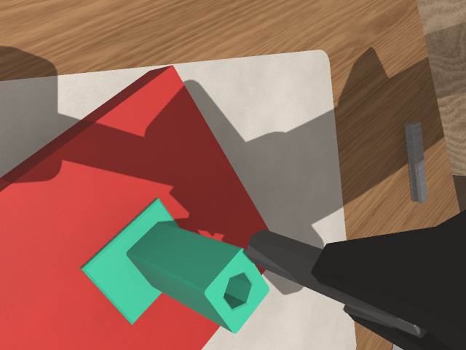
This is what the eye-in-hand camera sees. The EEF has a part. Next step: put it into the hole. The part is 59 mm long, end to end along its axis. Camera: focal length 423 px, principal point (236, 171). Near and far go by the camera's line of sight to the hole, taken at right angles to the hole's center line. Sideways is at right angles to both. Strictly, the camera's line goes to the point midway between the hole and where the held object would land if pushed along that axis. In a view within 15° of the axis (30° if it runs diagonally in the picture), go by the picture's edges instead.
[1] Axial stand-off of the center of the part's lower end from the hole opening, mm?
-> 2.2 mm

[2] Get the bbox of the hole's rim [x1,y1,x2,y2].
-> [225, 273, 252, 308]

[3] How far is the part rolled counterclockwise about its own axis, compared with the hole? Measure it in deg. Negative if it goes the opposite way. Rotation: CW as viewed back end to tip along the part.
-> 9

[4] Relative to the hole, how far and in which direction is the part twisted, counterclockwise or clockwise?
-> It's twisted 9° counterclockwise.

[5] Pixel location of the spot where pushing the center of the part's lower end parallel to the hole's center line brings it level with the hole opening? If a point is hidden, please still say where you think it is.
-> (254, 245)

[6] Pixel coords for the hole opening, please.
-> (239, 291)

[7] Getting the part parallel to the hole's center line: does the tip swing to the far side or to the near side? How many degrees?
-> Far side, 3 deg

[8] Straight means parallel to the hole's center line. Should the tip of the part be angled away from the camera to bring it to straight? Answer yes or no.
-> yes

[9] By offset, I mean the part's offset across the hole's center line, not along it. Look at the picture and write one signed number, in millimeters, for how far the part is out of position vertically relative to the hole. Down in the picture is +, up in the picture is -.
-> -16.2 mm

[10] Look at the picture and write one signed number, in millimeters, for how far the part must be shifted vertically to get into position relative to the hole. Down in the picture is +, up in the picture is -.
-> +16.2 mm

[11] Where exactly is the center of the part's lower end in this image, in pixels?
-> (258, 246)

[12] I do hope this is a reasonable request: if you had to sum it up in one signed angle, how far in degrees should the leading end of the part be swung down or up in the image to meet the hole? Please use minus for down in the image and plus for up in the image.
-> -3°

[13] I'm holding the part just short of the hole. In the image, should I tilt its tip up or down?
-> Down

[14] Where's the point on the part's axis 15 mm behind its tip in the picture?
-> (291, 259)

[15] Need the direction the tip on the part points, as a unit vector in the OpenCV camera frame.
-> [-0.65, -0.14, 0.74]

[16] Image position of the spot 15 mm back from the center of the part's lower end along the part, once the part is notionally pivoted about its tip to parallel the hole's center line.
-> (290, 256)
